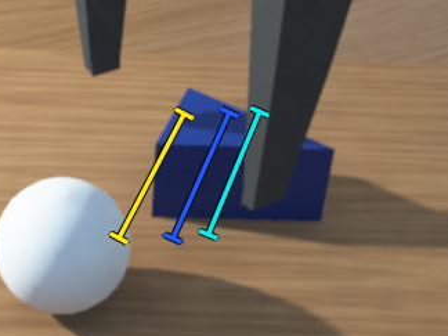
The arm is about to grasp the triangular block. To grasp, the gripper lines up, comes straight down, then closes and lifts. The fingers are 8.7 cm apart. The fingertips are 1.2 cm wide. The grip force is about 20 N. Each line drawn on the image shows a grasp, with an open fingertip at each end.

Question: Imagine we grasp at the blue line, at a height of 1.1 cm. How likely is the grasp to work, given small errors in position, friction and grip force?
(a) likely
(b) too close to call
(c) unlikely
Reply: a
